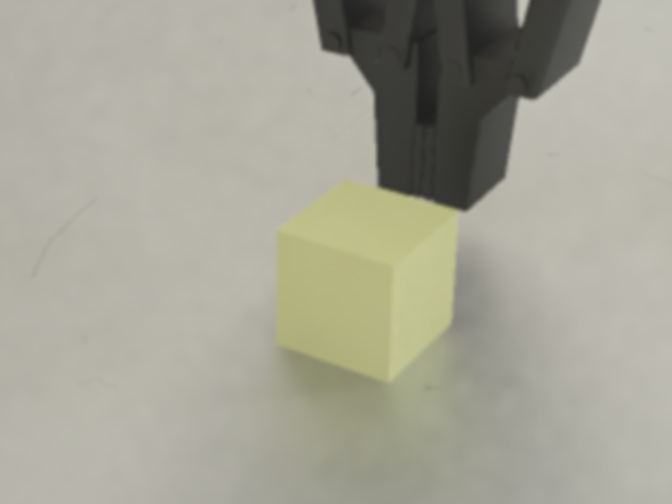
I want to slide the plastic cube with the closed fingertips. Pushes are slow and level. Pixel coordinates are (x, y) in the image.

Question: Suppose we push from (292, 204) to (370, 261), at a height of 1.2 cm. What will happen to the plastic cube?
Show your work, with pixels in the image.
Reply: In the image, it goes mostly right.
The center of mass is at (366, 278). Projected to the push's height, it's at (366, 286).
The push's line passes above the center of mass.
Pushing right, above the center of mass, turns it clockwise.
Answer: It slides, and turns clockwise by about 25° (seen from above).
